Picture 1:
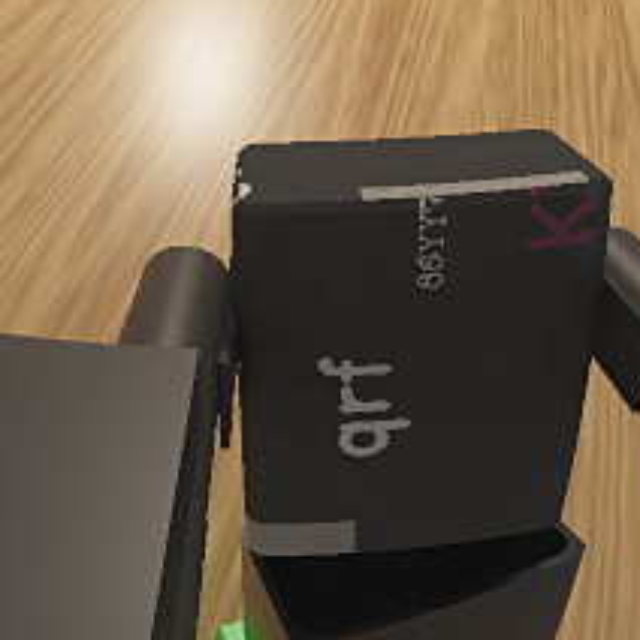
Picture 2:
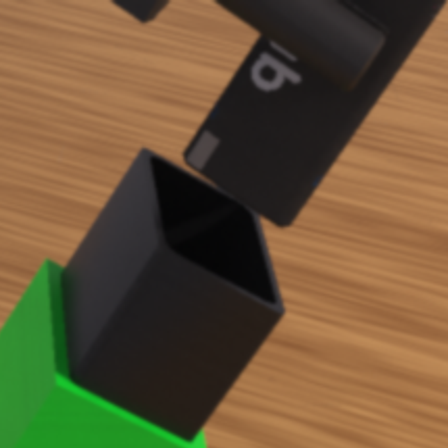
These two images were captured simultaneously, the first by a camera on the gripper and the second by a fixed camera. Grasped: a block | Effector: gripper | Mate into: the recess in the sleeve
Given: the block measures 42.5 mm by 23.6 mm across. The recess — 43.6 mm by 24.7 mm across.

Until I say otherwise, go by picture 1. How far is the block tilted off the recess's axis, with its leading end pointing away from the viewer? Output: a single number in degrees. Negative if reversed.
0.4

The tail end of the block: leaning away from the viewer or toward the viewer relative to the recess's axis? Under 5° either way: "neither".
neither

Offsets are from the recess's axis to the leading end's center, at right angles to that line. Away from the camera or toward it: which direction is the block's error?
Toward the camera.

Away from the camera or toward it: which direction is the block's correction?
Away from the camera.

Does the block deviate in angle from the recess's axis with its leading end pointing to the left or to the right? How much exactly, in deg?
Right, 1.2°

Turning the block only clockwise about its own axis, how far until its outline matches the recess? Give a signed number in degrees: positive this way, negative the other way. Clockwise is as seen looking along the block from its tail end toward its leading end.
-17.1

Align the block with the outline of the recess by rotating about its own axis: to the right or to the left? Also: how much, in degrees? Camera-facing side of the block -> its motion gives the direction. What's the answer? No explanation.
Right, 17.1°

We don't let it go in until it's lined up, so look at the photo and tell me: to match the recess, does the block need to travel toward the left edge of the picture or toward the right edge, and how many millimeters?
Toward the right edge, 3 mm
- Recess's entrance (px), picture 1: [412, 546]
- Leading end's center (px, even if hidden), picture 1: [399, 497]
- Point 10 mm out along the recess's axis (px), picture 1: [418, 503]
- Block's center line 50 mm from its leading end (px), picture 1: [414, 189]
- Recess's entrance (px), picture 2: [211, 227]
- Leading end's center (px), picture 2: [246, 169]
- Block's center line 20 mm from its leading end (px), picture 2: [306, 80]
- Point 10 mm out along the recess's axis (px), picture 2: [240, 185]
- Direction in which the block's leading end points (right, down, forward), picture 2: [-0.51, 0.72, 0.46]
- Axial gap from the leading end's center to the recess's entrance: 1.2 cm
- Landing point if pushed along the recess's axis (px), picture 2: [211, 221]
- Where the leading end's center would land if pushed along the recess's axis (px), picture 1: [392, 550]

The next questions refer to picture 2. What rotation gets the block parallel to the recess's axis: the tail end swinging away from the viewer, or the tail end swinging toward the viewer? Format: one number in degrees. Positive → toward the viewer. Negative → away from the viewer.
1.2

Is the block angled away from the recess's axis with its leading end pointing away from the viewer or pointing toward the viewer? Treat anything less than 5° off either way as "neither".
neither

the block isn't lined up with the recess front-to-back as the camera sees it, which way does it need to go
forward, toward the camera

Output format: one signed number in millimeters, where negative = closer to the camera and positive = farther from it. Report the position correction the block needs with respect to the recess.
-3
